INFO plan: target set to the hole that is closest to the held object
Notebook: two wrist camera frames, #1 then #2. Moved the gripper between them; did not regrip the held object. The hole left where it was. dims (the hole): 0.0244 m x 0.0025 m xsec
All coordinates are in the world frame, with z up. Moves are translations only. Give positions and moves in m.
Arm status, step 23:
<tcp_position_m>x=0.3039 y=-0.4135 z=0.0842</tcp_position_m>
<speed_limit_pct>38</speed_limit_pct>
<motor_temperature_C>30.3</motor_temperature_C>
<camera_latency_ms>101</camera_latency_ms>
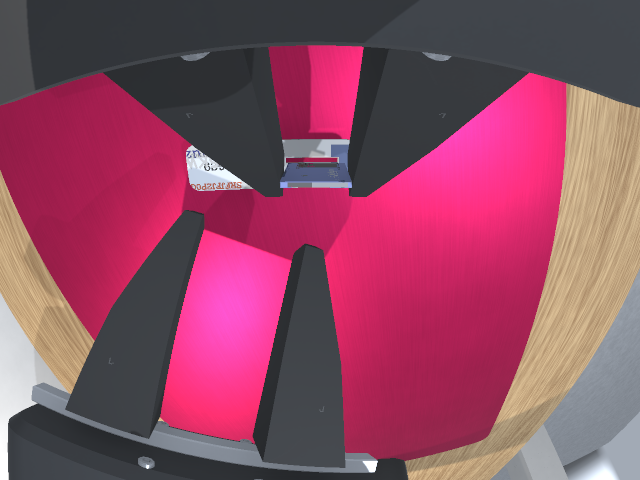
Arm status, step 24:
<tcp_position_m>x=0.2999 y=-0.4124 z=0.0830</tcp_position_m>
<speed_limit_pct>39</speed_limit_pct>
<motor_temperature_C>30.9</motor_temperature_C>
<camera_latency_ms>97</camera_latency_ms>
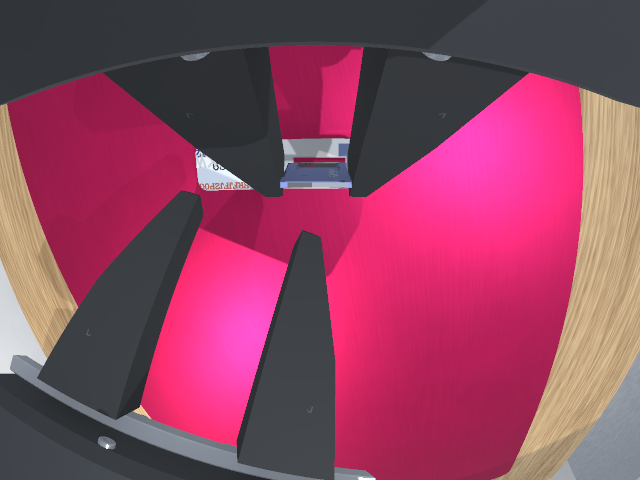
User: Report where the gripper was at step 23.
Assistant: x=0.3039 y=-0.4135 z=0.0842

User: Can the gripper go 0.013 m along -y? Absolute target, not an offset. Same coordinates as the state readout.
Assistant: x=0.2999 y=-0.4254 z=0.0830
